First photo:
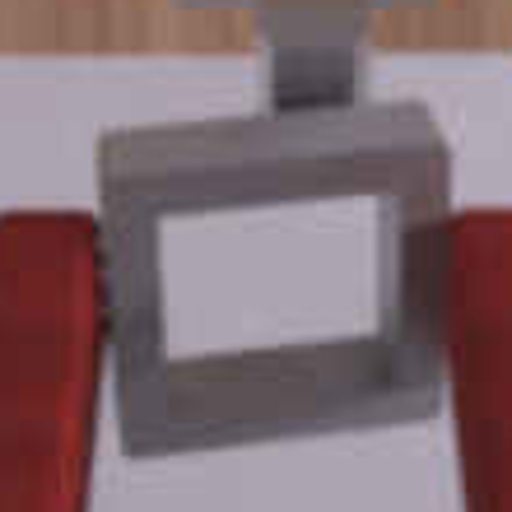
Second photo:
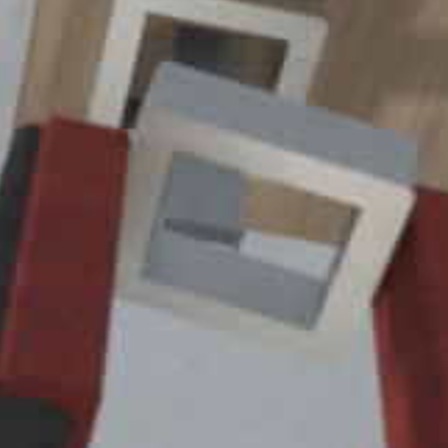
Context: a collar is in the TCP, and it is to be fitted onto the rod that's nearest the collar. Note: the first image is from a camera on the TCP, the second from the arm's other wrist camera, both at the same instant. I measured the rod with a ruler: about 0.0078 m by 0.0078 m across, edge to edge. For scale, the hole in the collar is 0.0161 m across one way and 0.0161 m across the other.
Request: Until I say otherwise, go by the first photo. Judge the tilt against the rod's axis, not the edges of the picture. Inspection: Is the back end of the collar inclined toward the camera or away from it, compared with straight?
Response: The back end is inclined 6° toward the camera.
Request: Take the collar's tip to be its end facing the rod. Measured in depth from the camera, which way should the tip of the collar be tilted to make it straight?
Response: Toward the camera
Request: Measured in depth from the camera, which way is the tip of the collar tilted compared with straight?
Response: Away from the camera
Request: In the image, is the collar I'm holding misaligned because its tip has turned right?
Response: No
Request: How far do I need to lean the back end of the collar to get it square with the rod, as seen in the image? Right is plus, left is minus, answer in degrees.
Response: -10°
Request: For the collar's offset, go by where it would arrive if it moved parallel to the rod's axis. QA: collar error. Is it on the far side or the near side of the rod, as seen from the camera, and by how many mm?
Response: Far side, 12 mm
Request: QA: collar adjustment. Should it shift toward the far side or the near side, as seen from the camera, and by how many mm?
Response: Near side, 12 mm
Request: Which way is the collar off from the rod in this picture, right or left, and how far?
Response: Left, 3 mm
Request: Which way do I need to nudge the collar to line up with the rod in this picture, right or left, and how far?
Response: Right, 3 mm
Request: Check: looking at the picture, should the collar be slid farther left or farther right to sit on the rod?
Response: Farther right
